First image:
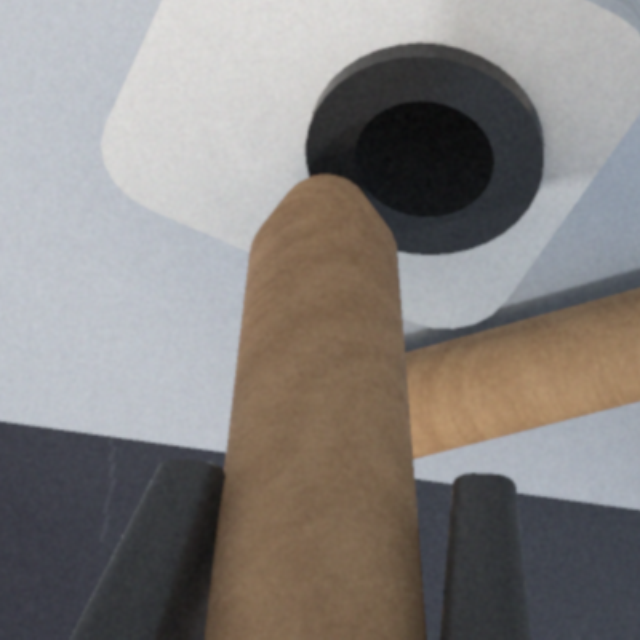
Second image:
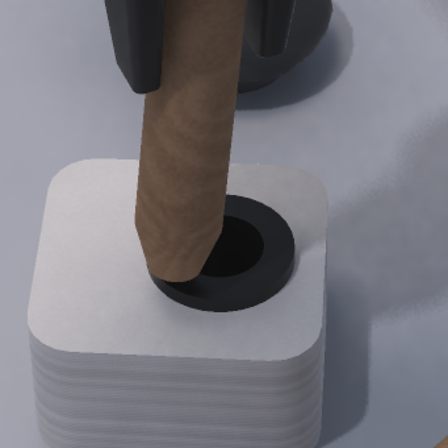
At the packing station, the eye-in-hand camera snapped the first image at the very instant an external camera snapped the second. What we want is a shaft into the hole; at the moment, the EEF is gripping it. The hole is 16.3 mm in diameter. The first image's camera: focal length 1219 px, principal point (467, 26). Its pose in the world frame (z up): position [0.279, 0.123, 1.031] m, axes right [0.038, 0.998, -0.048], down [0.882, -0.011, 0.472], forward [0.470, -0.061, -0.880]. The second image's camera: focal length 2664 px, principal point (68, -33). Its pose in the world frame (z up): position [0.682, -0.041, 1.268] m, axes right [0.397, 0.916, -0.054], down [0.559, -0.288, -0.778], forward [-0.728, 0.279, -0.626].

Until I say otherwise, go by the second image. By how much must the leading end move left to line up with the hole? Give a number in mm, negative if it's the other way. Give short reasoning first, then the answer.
Leading end at (174, 265), hole at (220, 245)
Gap along the axis ≈ 4.0 mm
Pushed straight in, it lands at (174, 280)
Its miss has a component of 46.5 px left
Scale that way ≈ 5.38 px/mm
Offset = 46.5 / 5.38 = 8.6 mm
Final answer: -8.6
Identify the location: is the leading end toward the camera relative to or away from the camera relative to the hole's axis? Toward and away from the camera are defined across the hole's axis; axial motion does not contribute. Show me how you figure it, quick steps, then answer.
The second image: leading end at (174, 265), hole at (220, 245)
The first image: leading end at (324, 211), hole at (424, 160)
Let g be the gap along the axis, d the offset away from the second image's camera, and s the offset to the right in the second image
s ≈ -8.6 mm
In the second image it looks -3.3 mm out along the axis: 0.71 g + 0.71 d + 0.01 s = -3.3
In the first image it looks 7.4 mm out along the axis: 0.57 g - 0.79 d + 0.21 s = 7.4
Solving: g = 4.1 mm, d = -8.7 mm
Final answer: Toward
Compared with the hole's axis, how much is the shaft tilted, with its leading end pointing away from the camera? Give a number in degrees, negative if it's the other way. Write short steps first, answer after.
If it were straight, the shaft would be seen about 45° from end-on
It's seen about 52° from end-on
Its back end leans 52 - 45 = 7° away from the camera, so its leading end points toward the camera
Final answer: -7
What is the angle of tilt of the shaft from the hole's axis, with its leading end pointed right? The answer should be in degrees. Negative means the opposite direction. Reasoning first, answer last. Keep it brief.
Leading end at (174, 265)
50 mm back along its center line: (196, 38)
If it were straight, that would be at (165, 58)
The difference has a component of 31.0 px right
At about 5.78 px/mm, that's 31.0 / 5.78 = 5.4 mm
Its back end leans asin(5.4 / 50) = 6° that way, so its leading end points left
Final answer: -6
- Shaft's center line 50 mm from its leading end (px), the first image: (317, 560)
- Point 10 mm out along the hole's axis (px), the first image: (416, 212)
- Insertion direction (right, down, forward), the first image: [0.05, -0.47, 0.88]
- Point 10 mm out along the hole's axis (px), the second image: (219, 207)
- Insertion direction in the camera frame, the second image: [0.05, 0.78, 0.63]
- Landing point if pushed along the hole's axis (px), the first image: (329, 191)
